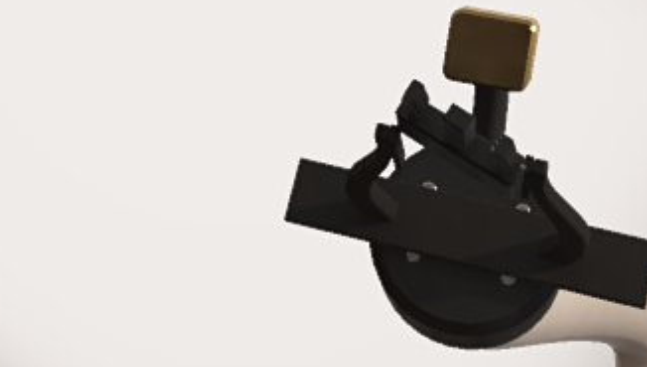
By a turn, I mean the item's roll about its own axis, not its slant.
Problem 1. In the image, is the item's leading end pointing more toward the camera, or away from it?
Toward
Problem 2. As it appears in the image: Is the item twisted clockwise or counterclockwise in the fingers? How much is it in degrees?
Clockwise, 20 degrees
